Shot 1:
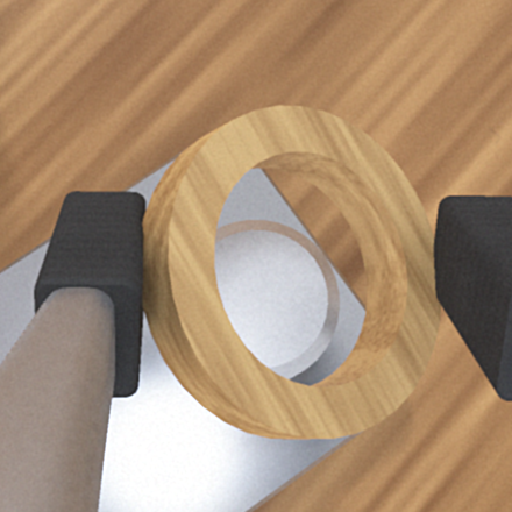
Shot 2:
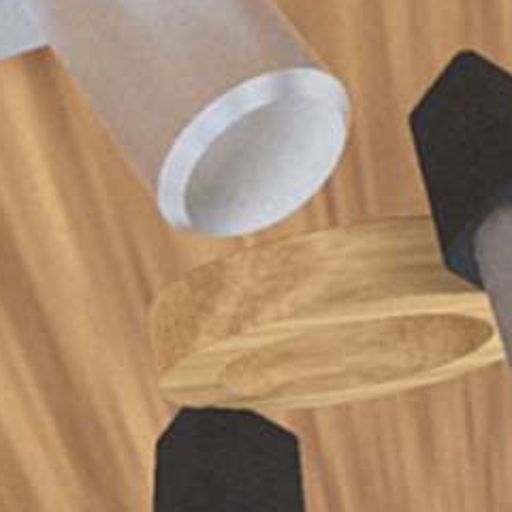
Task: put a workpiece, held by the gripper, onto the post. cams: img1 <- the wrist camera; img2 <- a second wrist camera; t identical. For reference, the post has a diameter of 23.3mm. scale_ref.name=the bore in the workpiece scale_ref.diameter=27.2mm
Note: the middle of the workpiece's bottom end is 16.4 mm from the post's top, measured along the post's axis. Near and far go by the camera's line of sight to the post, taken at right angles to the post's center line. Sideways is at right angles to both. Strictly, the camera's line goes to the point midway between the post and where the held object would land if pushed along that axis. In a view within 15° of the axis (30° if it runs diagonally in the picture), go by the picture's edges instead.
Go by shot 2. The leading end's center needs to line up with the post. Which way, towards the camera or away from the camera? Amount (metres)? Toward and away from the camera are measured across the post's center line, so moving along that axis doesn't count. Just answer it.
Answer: 0.000 m

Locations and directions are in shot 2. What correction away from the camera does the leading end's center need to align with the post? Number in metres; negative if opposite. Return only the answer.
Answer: 0.000
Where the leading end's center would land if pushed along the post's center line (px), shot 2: (259, 174)
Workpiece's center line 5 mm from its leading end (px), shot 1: (303, 270)

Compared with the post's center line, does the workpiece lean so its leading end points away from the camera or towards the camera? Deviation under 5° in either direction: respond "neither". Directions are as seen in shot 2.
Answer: Towards

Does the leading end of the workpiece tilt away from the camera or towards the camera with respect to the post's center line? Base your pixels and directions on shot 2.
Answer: Towards
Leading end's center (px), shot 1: (279, 277)
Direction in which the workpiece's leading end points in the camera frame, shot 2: [-0.15, -0.89, 0.43]
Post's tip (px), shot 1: (258, 297)
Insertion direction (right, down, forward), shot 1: [-0.01, 0.22, 0.98]

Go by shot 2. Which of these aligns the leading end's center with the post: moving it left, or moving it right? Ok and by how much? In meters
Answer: Right, 0.001 m

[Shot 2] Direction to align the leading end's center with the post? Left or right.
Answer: Right
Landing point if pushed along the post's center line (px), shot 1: (265, 298)

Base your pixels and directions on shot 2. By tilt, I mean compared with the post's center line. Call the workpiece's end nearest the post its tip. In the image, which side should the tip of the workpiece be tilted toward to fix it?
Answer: Left

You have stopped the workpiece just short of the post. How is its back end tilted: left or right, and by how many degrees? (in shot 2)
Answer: Left, 25°
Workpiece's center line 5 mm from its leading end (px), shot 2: (350, 333)
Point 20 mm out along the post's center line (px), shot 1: (274, 270)
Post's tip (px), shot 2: (265, 167)
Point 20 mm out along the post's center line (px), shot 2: (366, 303)
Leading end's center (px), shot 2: (341, 283)
